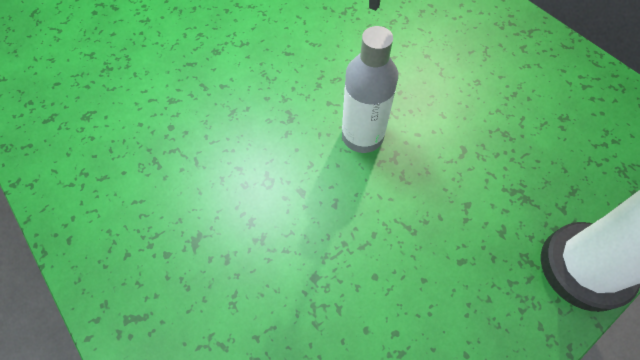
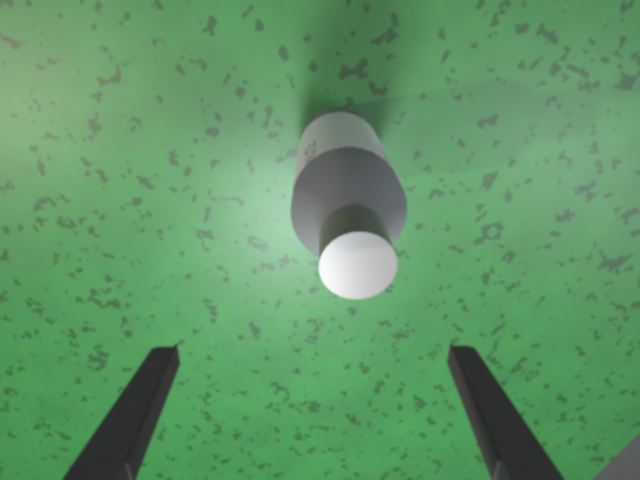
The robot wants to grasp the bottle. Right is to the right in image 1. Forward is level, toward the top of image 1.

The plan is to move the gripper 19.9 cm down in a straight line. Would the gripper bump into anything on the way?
Yes.
